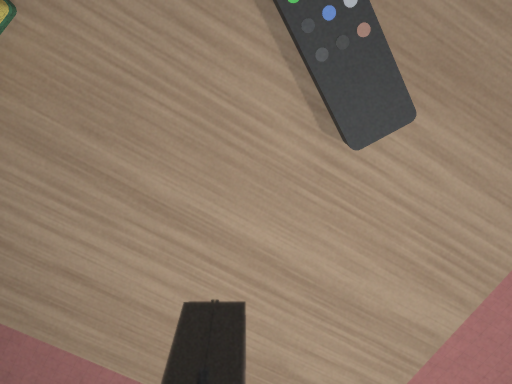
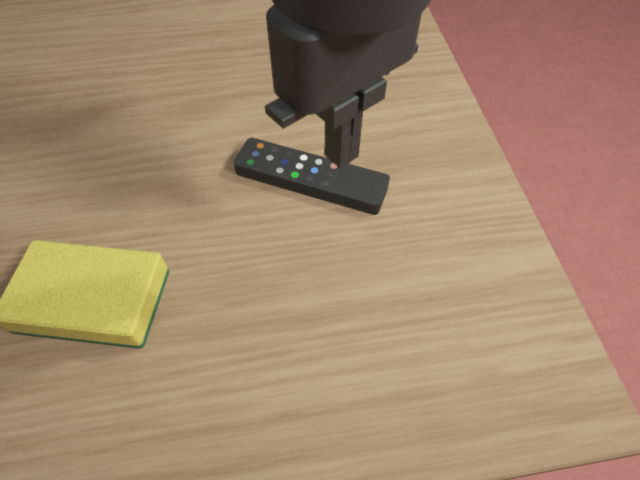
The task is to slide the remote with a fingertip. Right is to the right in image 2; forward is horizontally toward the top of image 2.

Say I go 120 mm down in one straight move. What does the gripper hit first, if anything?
Nothing
